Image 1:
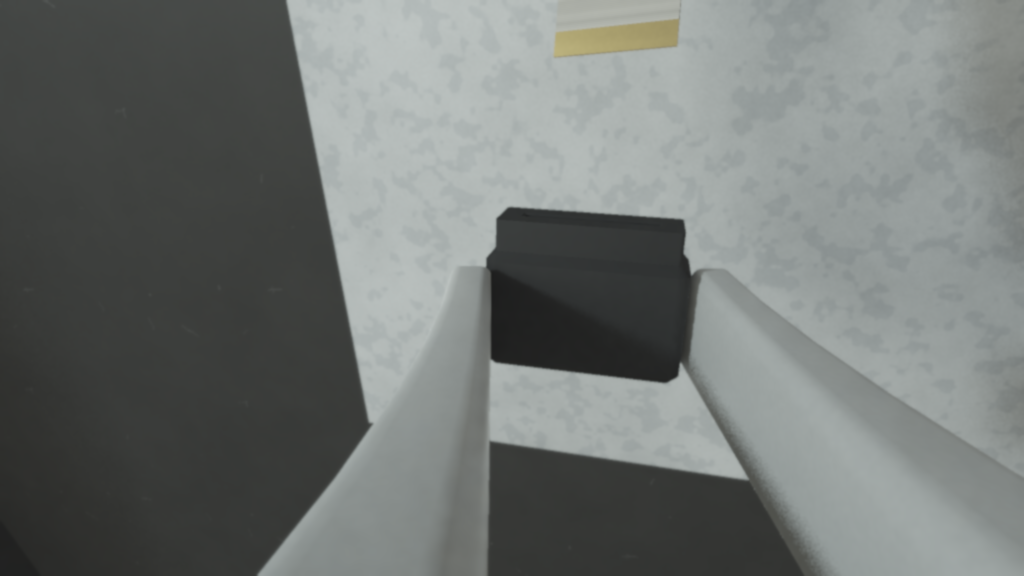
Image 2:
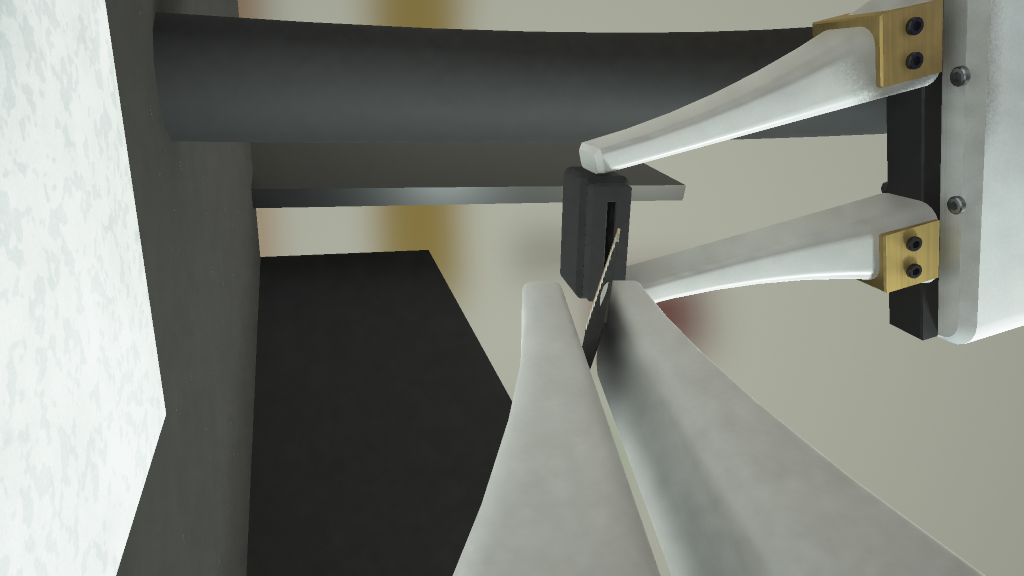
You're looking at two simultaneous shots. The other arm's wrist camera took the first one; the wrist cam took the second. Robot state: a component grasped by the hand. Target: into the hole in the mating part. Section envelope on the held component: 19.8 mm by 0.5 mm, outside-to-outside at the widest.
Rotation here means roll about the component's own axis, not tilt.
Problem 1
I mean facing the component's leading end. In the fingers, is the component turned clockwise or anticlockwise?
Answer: anticlockwise
